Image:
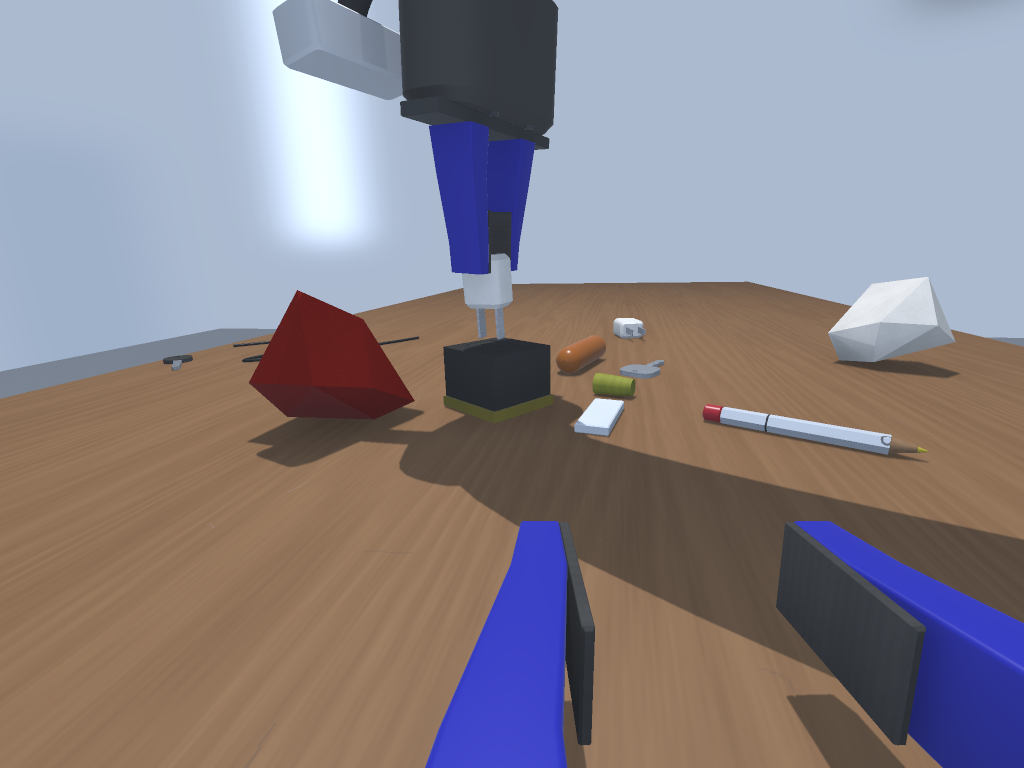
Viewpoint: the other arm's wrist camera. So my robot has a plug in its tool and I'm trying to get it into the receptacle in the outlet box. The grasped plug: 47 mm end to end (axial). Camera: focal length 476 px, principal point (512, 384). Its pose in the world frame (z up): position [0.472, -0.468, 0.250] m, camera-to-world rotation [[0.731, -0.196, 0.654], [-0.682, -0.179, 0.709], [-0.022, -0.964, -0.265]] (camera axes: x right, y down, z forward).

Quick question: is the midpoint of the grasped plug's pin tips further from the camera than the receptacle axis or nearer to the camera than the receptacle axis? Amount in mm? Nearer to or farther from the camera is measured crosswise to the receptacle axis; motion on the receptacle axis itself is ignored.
Can't tell exactly from this view: probably between 16.0 mm nearer and 2.0 mm nearer. I'd look again from closer, or from another side.

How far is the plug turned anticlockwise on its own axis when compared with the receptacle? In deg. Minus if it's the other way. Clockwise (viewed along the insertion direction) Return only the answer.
16

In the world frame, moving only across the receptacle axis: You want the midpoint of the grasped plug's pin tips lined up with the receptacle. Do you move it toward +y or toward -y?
+y

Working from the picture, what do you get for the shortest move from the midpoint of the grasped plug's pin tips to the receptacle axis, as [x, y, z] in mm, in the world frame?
[4.3, 4.4, 0.0]

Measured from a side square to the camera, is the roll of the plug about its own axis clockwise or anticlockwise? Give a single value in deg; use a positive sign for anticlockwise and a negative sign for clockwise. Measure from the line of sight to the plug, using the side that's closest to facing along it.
-34

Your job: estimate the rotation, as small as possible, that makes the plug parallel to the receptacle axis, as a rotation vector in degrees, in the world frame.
[0, 3, 0]

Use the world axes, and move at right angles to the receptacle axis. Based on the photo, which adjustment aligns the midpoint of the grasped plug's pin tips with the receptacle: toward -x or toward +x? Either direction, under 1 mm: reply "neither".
+x
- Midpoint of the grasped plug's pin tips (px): (491, 338)
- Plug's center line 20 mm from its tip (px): (489, 303)
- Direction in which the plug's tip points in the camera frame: [0.07, 0.95, 0.30]
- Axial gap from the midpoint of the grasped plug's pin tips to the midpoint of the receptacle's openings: 5.4 mm
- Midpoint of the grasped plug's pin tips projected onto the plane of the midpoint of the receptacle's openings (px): (492, 347)
